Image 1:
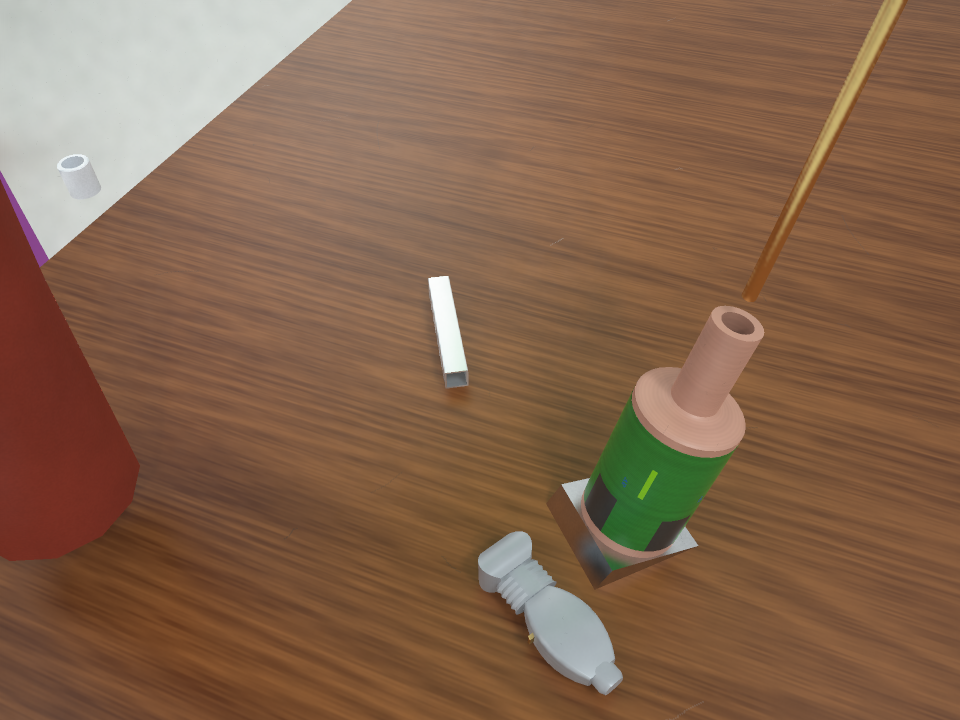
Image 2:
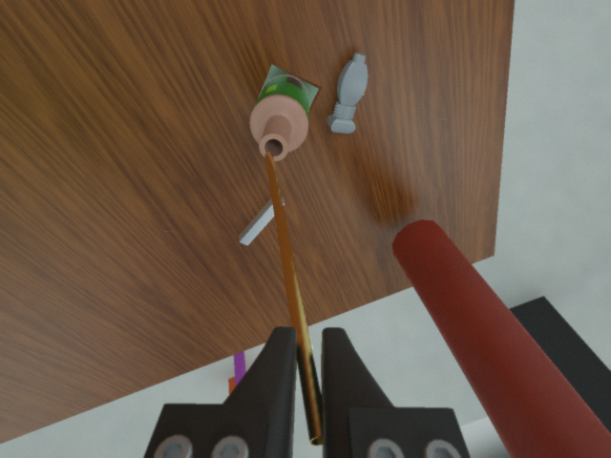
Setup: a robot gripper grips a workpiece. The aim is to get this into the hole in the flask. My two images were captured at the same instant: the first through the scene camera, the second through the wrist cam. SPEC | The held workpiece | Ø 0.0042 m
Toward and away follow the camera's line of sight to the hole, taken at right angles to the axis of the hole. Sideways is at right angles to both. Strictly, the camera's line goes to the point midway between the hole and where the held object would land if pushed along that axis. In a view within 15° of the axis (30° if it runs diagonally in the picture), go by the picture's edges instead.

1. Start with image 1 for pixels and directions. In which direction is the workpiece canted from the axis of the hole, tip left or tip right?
right
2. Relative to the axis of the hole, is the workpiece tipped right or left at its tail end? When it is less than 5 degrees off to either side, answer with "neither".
neither
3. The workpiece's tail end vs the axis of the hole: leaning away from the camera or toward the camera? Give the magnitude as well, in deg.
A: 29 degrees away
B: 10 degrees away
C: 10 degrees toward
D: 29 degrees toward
C
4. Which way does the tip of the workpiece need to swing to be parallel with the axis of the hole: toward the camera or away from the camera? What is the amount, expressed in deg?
10 degrees toward
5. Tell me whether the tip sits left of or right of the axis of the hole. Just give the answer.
left
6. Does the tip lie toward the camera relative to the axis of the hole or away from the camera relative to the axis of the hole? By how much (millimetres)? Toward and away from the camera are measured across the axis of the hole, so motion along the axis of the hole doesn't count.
1.9 mm away
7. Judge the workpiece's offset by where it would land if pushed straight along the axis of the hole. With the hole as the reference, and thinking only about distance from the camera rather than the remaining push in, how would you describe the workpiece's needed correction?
Closer to the camera
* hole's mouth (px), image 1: (737, 323)
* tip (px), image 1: (749, 296)
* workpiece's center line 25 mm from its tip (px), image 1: (783, 227)
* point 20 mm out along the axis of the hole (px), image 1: (769, 266)
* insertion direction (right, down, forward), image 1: [-0.22, 0.73, 0.65]
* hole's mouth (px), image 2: (273, 147)
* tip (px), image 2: (269, 156)
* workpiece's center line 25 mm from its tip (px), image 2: (273, 178)
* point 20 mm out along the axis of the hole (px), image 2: (270, 163)
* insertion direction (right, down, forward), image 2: [0.01, -0.57, 0.82]
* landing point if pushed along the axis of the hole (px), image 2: (270, 149)
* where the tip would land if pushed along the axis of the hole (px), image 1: (736, 318)
